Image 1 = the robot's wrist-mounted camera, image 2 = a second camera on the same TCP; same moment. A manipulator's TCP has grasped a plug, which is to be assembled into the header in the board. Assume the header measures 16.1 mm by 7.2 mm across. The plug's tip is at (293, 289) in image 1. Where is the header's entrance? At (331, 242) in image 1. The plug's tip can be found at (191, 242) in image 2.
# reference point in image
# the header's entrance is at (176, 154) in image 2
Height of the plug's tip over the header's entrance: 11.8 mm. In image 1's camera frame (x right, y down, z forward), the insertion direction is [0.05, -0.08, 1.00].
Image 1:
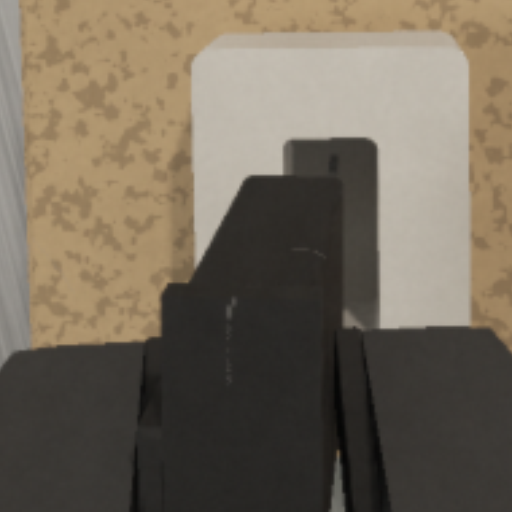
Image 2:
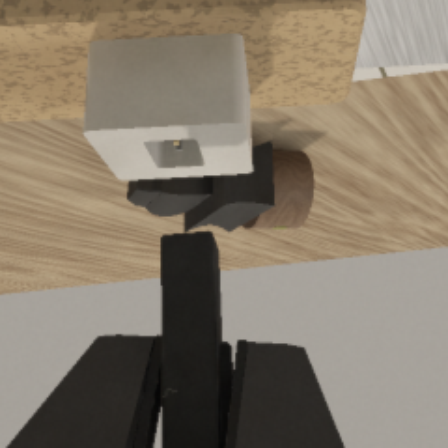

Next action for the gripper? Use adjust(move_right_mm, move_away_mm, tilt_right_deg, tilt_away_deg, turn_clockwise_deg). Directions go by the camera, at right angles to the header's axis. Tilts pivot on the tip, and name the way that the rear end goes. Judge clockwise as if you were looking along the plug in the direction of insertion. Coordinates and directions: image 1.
adjust(2.2, -0.3, 1, -1, -1)
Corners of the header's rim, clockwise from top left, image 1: (282, 138), (378, 137), (380, 346), (285, 346)
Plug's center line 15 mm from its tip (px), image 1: (270, 375)
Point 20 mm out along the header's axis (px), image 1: (321, 331)
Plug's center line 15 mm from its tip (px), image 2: (194, 369)
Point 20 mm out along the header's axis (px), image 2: (174, 310)
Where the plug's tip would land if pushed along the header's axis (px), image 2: (191, 153)
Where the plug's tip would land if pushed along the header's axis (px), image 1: (302, 242)

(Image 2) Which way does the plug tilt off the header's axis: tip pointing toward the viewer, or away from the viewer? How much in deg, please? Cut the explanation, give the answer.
1 degree away

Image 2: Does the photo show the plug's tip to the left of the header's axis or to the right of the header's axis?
Right

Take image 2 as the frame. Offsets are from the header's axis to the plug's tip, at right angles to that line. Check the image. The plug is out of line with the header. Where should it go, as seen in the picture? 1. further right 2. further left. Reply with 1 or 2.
2
